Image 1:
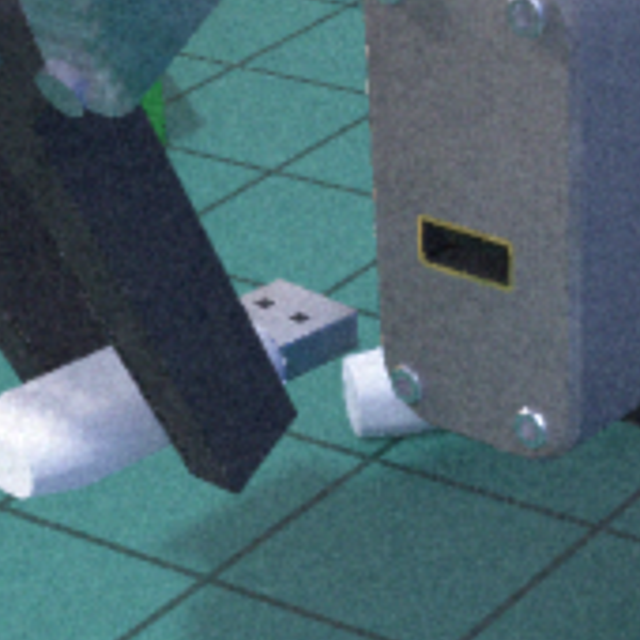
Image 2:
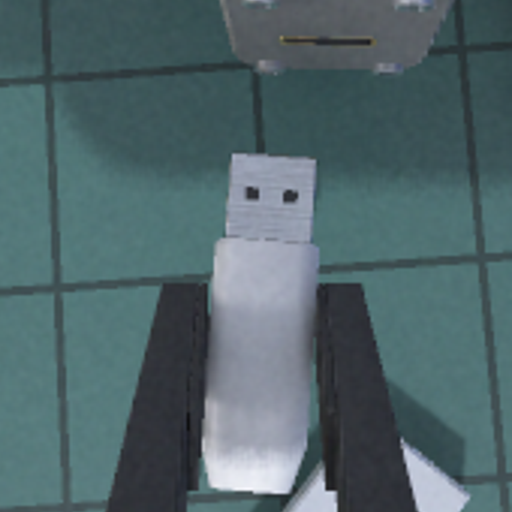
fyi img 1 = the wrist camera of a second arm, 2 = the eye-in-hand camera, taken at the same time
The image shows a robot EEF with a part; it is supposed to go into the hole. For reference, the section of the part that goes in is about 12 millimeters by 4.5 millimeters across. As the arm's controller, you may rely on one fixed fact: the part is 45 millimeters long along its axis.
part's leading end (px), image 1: (320, 312)
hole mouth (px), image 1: (465, 253)
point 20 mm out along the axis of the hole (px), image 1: (344, 320)
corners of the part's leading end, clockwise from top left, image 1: (280, 277), (359, 309), (360, 348), (281, 315)
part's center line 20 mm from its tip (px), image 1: (184, 375)
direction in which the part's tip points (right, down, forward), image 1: [0.70, -0.44, 0.56]
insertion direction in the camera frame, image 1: [0.66, -0.48, 0.57]
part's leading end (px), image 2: (274, 156)
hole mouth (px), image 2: (327, 41)
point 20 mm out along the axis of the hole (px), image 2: (325, 183)
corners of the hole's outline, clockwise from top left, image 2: (283, 37), (372, 38), (371, 45), (284, 43)
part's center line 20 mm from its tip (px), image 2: (263, 300)
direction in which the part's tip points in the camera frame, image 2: [0.07, -0.98, 0.19]
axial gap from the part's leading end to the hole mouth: 16.1 mm
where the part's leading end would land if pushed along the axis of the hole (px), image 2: (276, 44)
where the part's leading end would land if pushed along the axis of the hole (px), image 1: (416, 260)

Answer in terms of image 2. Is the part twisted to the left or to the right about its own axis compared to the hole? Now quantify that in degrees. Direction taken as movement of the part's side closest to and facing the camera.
1° right

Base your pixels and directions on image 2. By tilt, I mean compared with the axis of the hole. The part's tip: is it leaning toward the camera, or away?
away

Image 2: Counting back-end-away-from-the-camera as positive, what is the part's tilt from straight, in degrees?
-2 degrees

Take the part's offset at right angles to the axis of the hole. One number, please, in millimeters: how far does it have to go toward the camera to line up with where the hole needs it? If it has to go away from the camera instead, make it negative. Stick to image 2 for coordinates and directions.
+2.7 mm

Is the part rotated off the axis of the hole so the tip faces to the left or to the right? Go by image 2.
right

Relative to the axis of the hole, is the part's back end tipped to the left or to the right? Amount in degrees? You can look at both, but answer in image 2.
3° left
